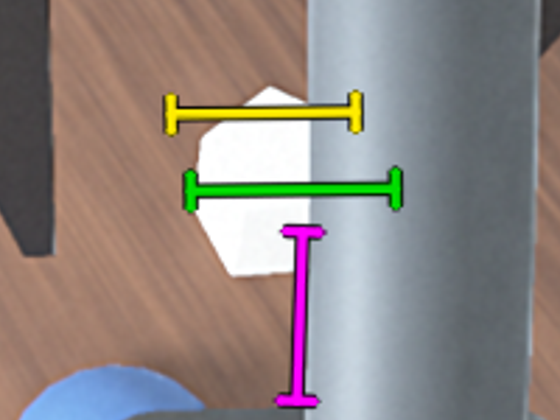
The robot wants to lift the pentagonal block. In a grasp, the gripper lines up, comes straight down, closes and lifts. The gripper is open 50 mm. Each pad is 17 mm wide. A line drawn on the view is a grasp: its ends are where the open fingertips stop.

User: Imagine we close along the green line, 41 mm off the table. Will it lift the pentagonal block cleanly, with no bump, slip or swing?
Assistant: No
